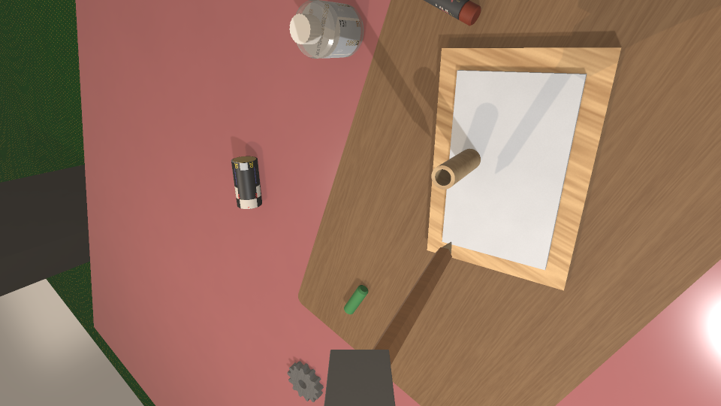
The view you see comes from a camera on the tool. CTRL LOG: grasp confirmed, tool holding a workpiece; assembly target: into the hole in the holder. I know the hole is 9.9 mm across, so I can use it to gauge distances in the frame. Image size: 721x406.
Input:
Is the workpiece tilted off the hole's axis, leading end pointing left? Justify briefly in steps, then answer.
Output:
Leading end at (451, 242)
50 mm back along its center line: (424, 285)
If it were straight, that would be at (413, 282)
The difference has a component of 11.7 px right
At about 1.96 px/mm, that's 11.7 / 1.96 = 6.0 mm
Its rear end leans asin(6.0 / 50) = 7° that way, so its leading end points left
=> Yes
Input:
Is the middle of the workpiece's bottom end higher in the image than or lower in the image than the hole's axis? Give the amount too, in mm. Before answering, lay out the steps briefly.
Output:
Leading end at (451, 242), hole at (442, 177)
Gap along the axis ≈ 3.3 mm
Pushed straight in, it lands at (453, 240)
Its miss has a component of 59.3 px down in the image
Scale that way ≈ 1.56 px/mm
Offset = 59.3 / 1.56 = 38.0 mm
=> Lower, 38.0 mm
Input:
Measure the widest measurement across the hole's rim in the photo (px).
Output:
17 px
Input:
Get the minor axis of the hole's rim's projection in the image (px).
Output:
15 px
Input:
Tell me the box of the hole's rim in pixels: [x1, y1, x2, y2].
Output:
[435, 169, 451, 185]
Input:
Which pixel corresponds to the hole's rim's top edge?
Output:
(443, 169)
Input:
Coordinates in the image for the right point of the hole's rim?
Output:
(451, 179)
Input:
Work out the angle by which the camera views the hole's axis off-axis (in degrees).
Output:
27°
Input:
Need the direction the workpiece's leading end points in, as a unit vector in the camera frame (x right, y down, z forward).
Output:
[0.45, -0.34, 0.82]
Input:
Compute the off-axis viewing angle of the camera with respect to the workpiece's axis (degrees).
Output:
30°
